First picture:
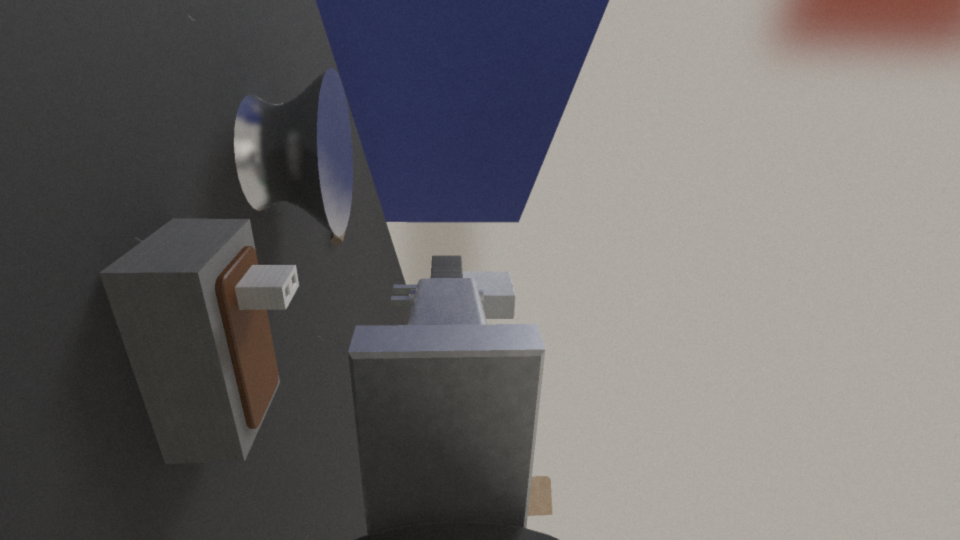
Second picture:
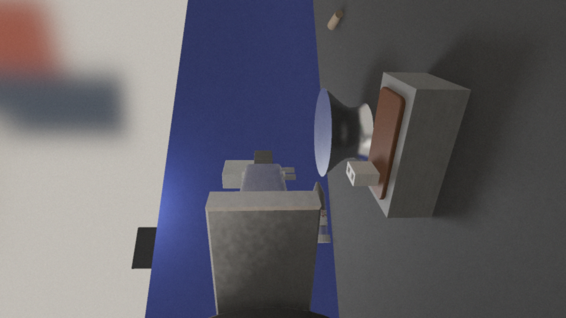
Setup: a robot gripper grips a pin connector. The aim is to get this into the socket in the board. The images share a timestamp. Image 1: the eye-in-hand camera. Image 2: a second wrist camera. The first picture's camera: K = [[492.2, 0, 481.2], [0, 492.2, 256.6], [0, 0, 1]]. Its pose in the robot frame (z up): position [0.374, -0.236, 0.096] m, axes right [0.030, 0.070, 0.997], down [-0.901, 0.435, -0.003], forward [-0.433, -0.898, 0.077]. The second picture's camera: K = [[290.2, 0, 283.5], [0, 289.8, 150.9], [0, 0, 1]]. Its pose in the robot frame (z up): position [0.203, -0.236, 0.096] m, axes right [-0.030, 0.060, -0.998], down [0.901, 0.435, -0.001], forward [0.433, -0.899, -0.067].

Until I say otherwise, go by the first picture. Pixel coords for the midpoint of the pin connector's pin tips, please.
(392, 295)
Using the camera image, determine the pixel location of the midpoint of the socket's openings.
(290, 286)
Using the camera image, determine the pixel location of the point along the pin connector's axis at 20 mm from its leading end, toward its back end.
(451, 294)
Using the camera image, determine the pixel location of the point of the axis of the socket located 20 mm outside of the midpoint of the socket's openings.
(350, 285)
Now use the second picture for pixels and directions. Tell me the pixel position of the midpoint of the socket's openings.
(350, 173)
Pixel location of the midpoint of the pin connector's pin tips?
(294, 173)
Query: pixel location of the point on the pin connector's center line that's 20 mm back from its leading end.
(260, 173)
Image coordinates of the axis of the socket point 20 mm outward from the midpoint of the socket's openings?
(317, 173)
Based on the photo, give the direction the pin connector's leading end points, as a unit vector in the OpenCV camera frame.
[1.00, 0.00, 0.07]
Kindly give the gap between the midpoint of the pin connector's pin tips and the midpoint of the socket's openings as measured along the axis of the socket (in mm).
34.4
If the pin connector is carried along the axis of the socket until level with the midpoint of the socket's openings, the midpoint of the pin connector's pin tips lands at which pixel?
(352, 173)
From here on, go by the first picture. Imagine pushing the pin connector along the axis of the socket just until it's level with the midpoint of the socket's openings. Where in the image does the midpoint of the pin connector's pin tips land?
(289, 296)
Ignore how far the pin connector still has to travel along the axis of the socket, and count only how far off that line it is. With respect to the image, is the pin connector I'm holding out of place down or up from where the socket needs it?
down
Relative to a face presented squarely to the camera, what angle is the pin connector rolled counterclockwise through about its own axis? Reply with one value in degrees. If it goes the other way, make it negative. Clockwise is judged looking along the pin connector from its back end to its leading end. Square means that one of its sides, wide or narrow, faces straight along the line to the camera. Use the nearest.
+30.1
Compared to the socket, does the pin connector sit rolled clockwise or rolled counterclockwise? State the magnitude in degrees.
0.0 deg
